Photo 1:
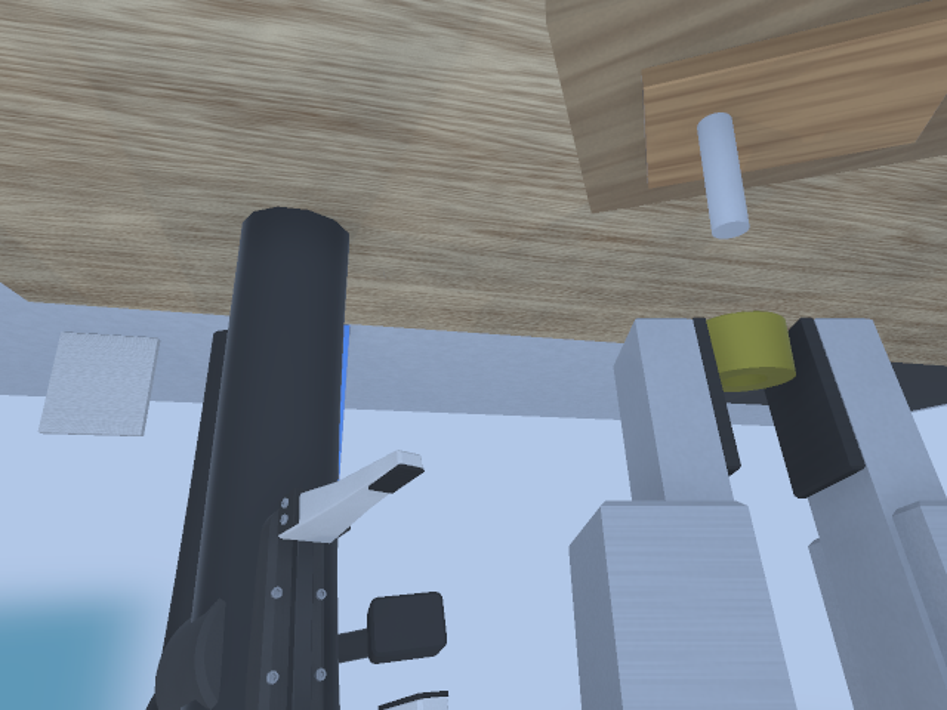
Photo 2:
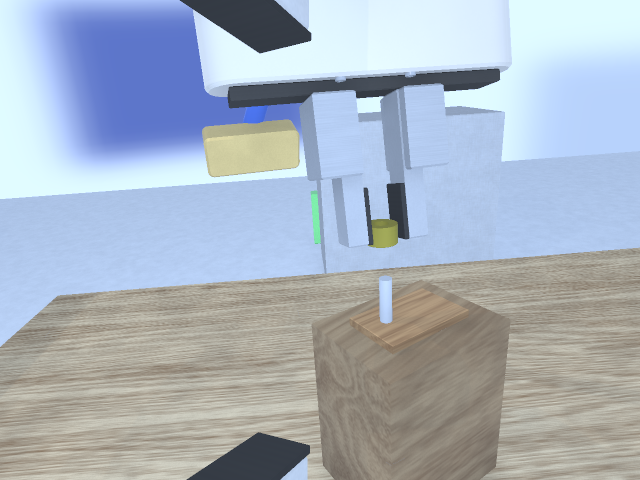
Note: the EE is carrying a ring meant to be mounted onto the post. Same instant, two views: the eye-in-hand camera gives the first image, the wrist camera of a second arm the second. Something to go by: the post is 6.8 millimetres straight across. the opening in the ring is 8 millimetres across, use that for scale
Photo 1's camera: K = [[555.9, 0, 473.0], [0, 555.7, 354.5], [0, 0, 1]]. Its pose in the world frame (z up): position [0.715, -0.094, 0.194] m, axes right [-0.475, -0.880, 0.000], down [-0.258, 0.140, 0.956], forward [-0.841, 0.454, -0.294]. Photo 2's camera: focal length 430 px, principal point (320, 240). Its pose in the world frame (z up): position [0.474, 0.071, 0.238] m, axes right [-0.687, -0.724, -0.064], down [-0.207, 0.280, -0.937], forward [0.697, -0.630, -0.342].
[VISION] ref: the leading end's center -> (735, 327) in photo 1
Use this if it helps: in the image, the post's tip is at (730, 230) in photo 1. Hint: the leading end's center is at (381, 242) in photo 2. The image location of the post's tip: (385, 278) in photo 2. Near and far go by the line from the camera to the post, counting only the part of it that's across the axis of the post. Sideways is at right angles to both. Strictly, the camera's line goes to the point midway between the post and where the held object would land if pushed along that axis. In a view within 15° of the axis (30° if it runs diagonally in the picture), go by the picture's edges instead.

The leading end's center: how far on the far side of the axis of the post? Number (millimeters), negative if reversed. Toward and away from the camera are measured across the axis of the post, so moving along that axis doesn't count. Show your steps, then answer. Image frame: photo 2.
Photo 2: leading end at (381, 242), post at (385, 278)
Photo 1: leading end at (735, 327), post at (730, 230)
Let g be the gap along the axis, d the offset away from photo 2's camera, and s the offset to the right in photo 2
s ≈ -1.8 mm
In photo 2 it looks 18.2 mm out along the axis: 0.9 g + 0.43 d = 18.2
In photo 1 it looks -1.7 mm across the axis (right is positive): 0.77 d + 0.64 s = -1.7
Solving: g = 20.6 mm, d = -0.7 mm
=> -0.7
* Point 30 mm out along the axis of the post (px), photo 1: (752, 377)
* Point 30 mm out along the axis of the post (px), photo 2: (384, 224)
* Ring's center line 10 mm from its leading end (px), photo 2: (381, 224)
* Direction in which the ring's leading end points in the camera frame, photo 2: [0.07, 0.95, 0.32]
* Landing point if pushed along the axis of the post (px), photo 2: (382, 278)
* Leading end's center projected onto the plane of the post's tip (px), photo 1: (721, 230)
